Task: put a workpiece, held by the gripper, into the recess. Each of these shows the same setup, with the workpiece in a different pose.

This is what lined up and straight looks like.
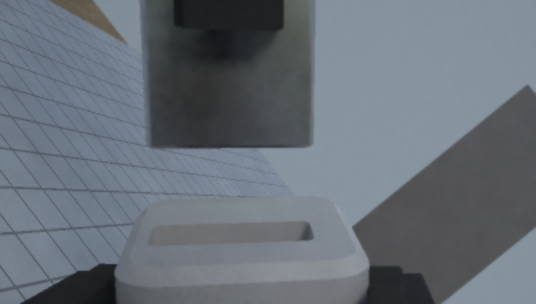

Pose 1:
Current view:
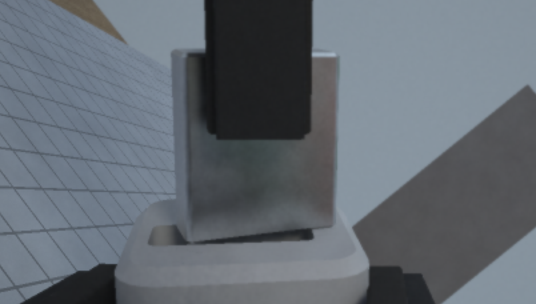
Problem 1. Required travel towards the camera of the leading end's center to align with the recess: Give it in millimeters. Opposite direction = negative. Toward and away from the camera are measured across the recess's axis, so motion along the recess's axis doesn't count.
2.1
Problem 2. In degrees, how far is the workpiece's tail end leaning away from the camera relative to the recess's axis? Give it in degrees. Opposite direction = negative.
0
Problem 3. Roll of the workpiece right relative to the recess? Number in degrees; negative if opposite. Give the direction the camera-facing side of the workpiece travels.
14
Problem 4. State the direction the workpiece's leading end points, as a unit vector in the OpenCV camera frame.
[-0.04, 0.97, 0.24]

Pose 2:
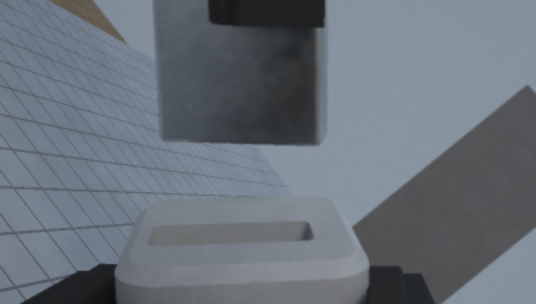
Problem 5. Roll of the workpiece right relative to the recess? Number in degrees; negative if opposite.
-14
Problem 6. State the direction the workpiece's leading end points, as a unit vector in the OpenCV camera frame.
[-0.02, 0.97, 0.24]
